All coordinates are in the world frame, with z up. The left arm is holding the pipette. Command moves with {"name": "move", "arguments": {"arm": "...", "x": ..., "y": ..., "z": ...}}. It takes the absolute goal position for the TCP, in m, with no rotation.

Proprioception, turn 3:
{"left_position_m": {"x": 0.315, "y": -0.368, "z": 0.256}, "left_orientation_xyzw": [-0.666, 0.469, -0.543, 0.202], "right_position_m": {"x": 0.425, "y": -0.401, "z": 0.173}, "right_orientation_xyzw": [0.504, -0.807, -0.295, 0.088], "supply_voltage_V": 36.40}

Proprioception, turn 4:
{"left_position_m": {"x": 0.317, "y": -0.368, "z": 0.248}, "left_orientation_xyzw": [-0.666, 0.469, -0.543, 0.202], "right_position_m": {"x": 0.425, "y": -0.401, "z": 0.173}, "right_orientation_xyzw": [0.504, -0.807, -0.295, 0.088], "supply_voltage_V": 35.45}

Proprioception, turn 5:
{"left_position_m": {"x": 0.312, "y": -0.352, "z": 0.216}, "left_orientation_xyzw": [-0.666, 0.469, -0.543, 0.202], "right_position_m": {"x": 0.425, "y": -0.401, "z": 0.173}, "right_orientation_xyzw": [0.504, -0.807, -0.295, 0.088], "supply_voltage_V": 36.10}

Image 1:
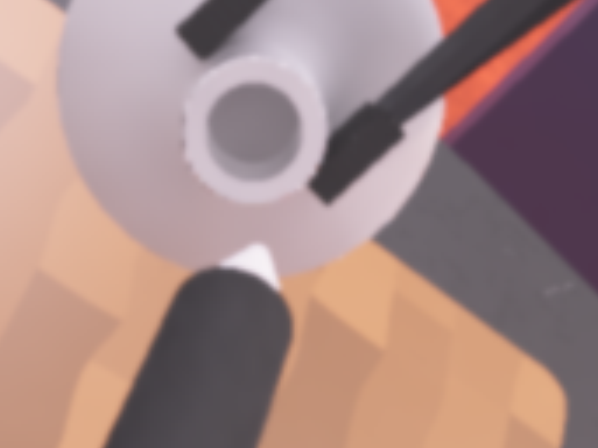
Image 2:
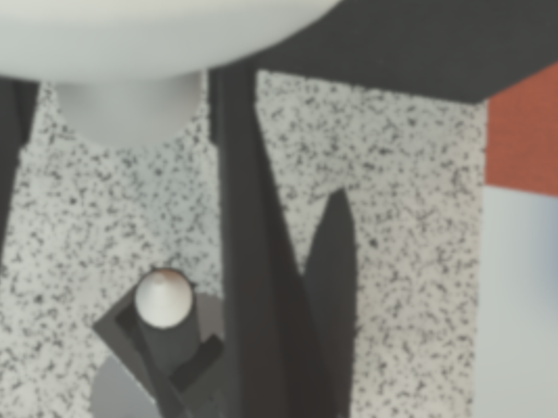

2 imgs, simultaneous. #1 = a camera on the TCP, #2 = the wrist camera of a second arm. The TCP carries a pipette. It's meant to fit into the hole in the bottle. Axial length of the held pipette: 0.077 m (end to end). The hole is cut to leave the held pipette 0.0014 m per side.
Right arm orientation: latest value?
[0.504, -0.807, -0.295, 0.088]
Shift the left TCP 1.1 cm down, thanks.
{"name": "move", "arguments": {"arm": "left", "x": 0.312, "y": -0.352, "z": 0.205}}
